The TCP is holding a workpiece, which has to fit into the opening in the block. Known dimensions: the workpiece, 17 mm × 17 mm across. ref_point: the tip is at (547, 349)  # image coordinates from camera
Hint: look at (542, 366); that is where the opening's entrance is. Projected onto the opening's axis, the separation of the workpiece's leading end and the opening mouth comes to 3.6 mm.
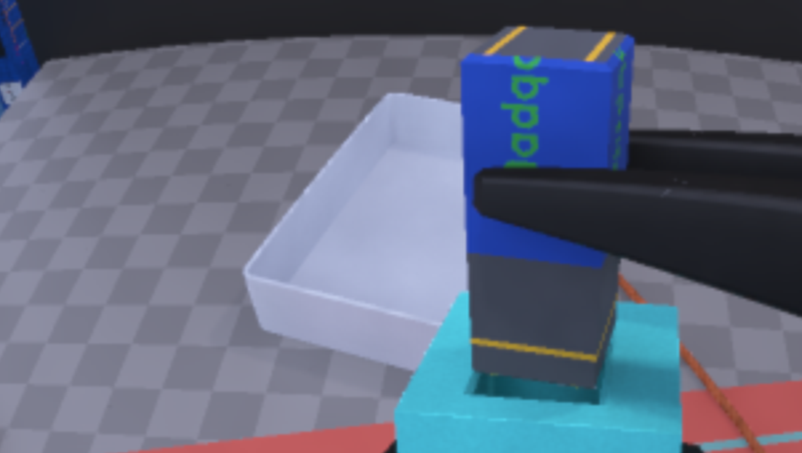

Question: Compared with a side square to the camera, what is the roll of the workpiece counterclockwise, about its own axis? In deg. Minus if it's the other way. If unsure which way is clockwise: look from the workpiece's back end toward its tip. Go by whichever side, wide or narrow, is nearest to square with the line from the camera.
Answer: -13
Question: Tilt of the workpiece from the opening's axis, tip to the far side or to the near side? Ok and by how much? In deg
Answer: 8 degrees to the far side
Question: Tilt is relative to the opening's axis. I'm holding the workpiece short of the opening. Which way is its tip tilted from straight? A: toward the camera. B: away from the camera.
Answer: B
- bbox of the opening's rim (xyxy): [471, 336, 606, 401]
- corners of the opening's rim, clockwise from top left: (493, 336), (606, 344), (599, 401), (471, 391)
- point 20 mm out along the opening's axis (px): (545, 237)
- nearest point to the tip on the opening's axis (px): (543, 344)
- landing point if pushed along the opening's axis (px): (546, 372)
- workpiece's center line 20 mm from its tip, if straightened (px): (550, 215)
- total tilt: 8 degrees
